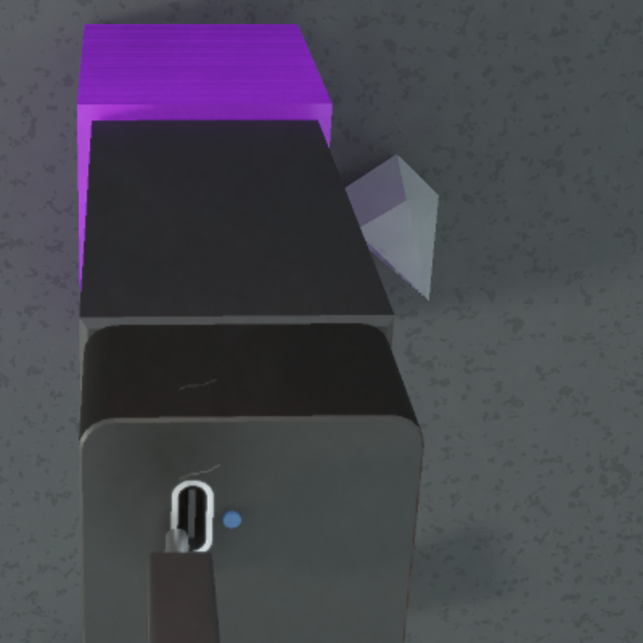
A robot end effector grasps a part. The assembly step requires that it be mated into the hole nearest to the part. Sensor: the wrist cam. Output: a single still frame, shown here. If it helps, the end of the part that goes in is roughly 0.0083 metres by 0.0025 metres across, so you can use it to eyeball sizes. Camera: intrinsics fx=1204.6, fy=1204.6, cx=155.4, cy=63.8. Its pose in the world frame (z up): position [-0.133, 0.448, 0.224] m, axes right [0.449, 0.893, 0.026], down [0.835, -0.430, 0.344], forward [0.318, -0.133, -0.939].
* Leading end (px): [176, 556]
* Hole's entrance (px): [192, 518]
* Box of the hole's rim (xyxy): [177, 485, 207, 550]
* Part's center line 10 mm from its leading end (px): [180, 627]
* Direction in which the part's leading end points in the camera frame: [-0.03, -0.35, 0.94]
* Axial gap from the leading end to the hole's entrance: 1.2 mm
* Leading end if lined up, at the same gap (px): [192, 526]
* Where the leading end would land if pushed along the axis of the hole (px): [175, 548]
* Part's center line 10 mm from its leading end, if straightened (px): [180, 626]
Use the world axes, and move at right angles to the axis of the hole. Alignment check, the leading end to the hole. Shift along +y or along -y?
+y
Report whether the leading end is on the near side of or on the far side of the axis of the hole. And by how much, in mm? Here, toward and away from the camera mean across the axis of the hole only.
Far side, 4.1 mm
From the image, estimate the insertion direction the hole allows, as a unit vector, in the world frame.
[0.00, 0.00, -1.00]
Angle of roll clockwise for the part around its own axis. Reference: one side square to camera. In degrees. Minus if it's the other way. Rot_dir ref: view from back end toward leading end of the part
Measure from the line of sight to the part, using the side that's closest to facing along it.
+3
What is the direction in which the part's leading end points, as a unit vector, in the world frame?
[0.00, 0.00, -1.00]
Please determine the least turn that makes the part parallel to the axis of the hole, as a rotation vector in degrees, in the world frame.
[0, 0, 0]
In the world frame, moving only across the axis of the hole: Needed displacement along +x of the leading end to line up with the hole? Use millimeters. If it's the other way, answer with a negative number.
-2.9
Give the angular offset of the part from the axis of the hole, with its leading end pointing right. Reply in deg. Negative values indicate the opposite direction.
0
